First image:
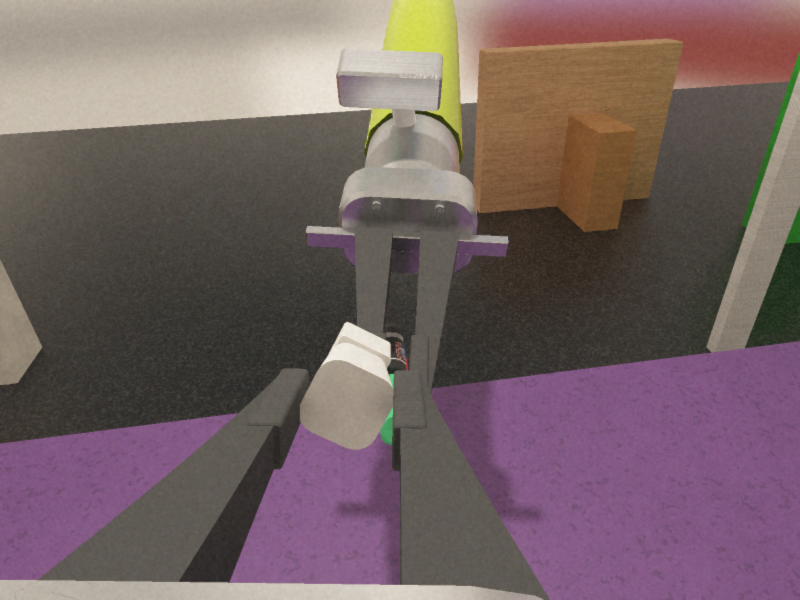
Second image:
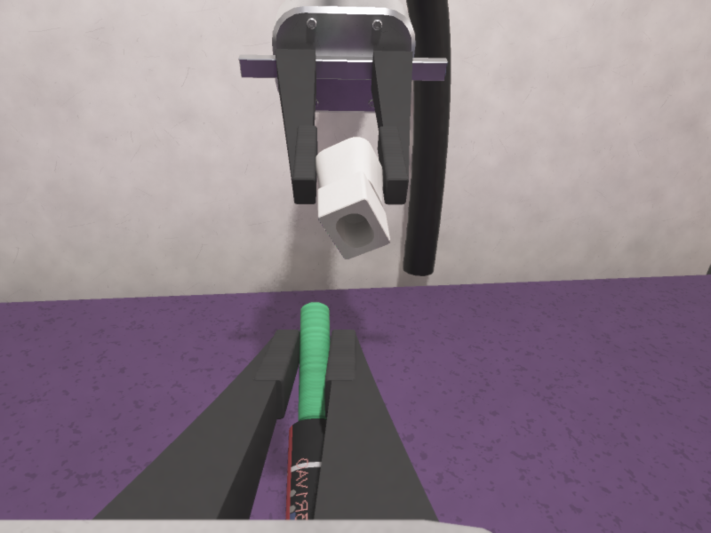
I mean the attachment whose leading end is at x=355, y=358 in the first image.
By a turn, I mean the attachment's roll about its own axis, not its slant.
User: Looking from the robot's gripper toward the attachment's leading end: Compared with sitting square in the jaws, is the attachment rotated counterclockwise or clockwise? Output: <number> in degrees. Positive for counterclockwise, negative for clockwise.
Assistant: -27

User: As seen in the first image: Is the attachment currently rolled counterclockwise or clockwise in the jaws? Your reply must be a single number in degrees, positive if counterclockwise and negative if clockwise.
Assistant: -27
